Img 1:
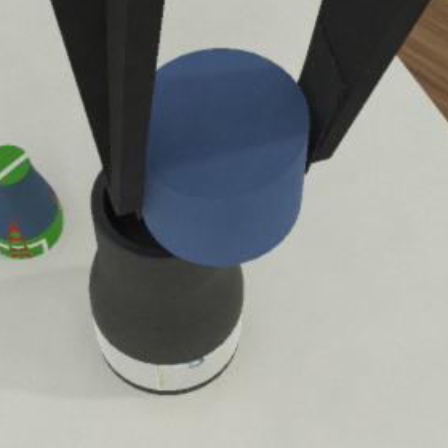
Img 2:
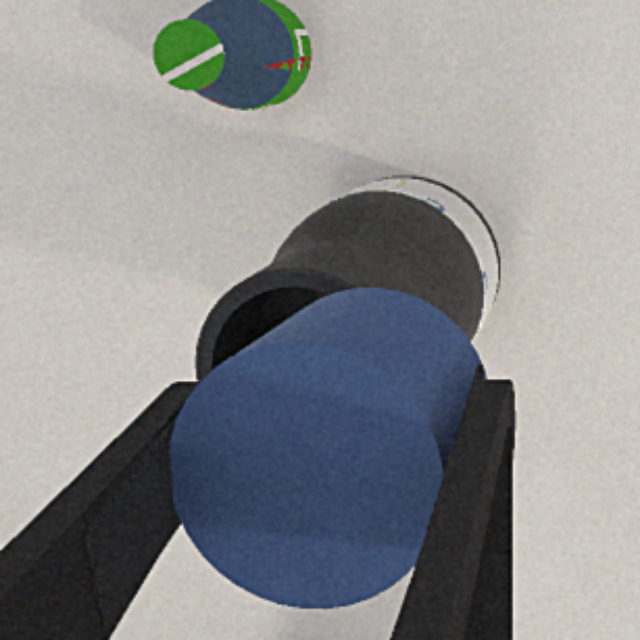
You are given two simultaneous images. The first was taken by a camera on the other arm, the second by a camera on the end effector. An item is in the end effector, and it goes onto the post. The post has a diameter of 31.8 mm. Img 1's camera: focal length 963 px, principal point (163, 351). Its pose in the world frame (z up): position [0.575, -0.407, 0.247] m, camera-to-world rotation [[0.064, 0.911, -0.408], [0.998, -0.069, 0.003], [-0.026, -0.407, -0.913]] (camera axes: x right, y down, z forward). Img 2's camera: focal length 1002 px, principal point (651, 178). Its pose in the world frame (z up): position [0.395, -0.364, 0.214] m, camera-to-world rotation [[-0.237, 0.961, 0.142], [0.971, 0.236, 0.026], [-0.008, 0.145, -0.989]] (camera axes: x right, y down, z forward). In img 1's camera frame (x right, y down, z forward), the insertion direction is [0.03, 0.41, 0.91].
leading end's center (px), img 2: (376, 400)

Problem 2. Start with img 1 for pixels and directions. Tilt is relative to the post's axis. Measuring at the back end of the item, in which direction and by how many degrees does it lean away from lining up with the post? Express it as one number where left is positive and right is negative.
+3°
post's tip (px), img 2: (297, 370)
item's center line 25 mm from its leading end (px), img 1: (217, 126)
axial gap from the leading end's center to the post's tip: 1.1 mm
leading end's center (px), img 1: (220, 195)
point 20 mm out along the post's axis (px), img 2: (243, 421)
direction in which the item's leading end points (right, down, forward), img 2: [0.06, -0.14, 0.99]
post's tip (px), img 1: (162, 197)
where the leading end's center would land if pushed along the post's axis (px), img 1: (220, 198)
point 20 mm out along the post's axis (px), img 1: (159, 142)
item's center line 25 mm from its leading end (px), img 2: (310, 472)
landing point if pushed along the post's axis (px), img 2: (378, 397)

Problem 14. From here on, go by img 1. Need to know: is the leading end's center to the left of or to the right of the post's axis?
right

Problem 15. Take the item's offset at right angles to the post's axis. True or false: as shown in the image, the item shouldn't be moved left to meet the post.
False
